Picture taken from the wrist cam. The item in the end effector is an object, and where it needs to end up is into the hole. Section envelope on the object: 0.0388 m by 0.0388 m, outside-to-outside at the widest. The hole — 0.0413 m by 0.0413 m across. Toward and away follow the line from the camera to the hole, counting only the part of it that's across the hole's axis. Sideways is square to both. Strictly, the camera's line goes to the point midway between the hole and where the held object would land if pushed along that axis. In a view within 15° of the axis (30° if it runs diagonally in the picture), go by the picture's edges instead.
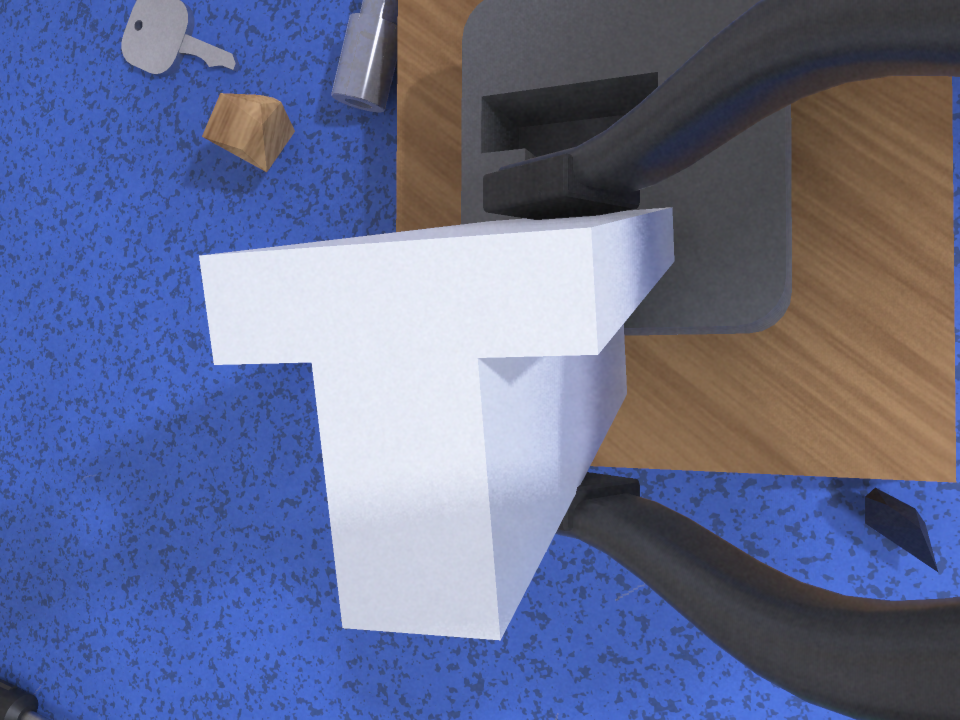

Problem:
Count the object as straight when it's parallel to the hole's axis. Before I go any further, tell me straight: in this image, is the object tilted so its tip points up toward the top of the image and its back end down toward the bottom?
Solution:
Yes

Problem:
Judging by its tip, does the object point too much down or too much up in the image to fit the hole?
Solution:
up

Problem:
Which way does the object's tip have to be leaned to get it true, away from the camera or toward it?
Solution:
Toward

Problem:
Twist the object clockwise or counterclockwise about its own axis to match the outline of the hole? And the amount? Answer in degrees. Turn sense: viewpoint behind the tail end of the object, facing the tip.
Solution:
Clockwise, 1 degree

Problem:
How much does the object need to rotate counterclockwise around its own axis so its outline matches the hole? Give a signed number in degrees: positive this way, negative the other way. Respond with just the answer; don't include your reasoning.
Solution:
-1

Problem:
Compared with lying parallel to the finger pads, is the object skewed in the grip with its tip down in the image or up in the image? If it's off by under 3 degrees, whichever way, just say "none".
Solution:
Up

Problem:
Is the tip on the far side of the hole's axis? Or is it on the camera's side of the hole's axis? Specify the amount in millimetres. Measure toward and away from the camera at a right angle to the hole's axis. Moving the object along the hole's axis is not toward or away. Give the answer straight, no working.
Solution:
Camera's side, 20.5 mm

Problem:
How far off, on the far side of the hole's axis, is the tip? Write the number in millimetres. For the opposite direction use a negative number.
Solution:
-20.5

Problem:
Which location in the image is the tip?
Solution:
x=583, y=306

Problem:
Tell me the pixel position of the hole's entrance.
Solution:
x=565, y=175

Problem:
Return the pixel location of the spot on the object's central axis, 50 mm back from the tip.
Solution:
x=530, y=346

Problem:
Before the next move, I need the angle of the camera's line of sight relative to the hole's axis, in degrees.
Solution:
22 degrees

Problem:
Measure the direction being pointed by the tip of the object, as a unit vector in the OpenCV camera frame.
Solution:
[0.28, -0.19, 0.94]

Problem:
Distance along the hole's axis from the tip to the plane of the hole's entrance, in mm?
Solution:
5.8 mm

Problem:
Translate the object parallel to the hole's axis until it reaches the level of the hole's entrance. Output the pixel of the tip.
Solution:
x=590, y=308
